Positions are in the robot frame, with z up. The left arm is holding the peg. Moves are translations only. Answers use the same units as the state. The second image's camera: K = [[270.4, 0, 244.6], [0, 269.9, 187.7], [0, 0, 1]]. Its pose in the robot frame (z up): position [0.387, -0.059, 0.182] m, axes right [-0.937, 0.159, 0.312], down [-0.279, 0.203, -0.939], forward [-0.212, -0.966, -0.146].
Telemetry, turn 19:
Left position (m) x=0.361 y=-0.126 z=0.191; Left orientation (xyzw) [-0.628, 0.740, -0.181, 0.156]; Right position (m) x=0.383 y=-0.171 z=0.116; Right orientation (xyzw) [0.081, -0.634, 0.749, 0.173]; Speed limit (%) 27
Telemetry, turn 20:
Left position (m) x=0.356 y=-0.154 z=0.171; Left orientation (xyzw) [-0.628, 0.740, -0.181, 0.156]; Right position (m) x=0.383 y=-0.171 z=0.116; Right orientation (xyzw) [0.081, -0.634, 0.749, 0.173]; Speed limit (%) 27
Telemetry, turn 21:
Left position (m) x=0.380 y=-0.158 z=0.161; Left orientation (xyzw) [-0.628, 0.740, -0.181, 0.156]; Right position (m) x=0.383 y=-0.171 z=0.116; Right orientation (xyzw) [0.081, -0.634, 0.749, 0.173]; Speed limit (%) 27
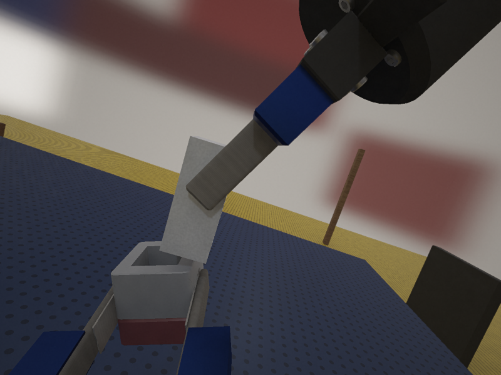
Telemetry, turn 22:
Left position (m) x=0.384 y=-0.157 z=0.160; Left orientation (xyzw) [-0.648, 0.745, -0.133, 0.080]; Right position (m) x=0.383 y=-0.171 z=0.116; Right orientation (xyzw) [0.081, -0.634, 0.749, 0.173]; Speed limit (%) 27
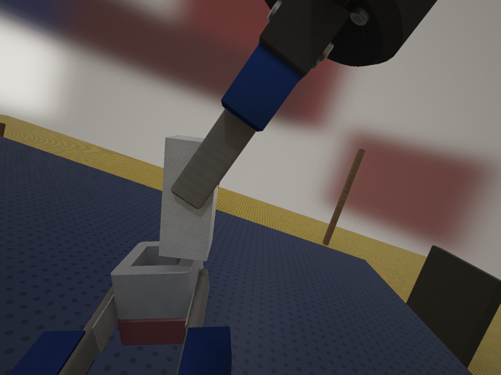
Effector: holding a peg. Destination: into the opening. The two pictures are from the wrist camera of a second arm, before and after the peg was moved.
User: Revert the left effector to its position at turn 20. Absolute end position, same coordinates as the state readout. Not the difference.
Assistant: x=0.356 y=-0.154 z=0.171
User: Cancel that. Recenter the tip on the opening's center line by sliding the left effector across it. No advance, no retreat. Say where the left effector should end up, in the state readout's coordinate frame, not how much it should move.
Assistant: x=0.395 y=-0.166 z=0.156
